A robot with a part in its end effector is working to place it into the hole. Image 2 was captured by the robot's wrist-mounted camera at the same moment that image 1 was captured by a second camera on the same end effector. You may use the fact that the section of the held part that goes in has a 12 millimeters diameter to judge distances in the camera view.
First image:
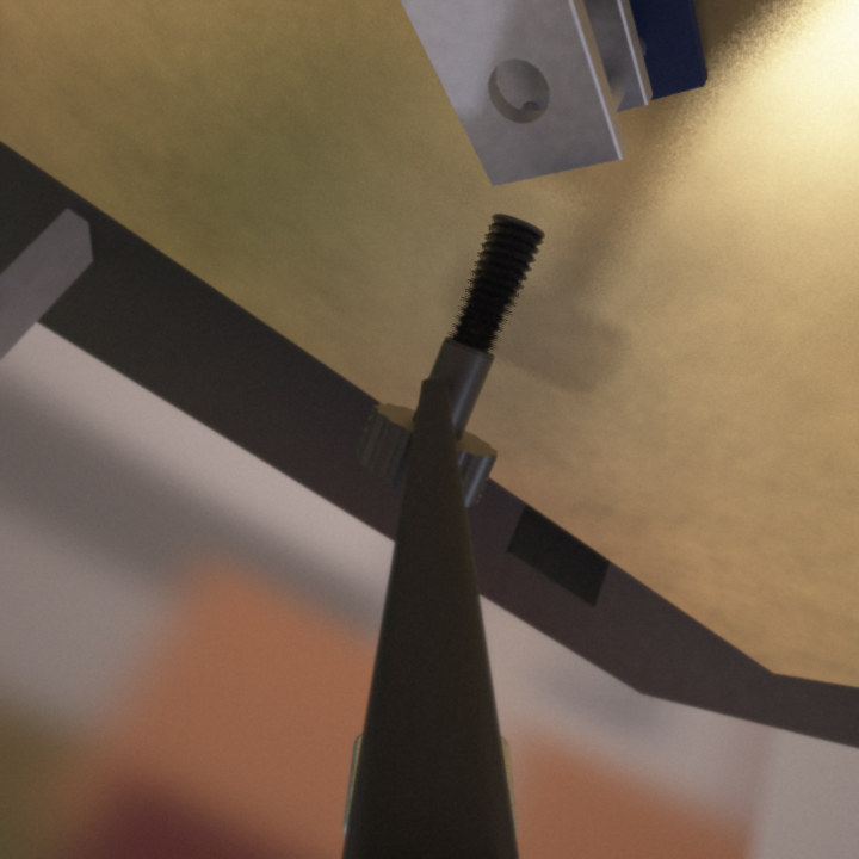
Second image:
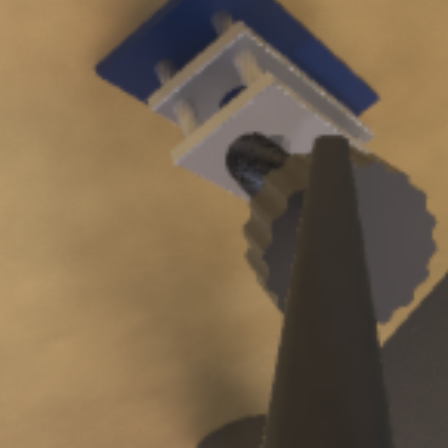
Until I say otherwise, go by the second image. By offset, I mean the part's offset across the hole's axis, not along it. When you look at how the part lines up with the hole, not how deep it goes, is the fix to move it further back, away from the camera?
Yes

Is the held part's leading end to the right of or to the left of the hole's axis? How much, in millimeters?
Left, 4 mm

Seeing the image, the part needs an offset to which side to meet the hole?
The right

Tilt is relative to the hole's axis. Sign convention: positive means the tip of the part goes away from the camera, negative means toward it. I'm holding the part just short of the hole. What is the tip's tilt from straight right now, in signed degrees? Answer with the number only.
33.6
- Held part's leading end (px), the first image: (519, 224)
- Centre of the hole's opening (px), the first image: (518, 92)
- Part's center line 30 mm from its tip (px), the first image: (463, 361)
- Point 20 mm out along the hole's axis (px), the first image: (476, 159)
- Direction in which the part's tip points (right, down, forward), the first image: [0.37, -0.91, -0.18]
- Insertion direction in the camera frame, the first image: [0.43, -0.81, 0.40]
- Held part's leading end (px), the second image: (251, 158)
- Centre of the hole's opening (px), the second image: (267, 152)
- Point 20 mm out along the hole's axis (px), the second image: (299, 215)
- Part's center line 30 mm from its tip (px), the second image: (296, 199)
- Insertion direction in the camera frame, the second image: [-0.41, -0.76, 0.51]
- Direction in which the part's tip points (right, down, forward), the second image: [-0.35, -0.30, 0.89]
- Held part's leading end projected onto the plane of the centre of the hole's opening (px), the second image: (229, 115)
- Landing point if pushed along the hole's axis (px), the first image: (542, 182)

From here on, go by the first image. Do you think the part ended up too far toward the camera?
No

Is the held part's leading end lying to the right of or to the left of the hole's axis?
Right
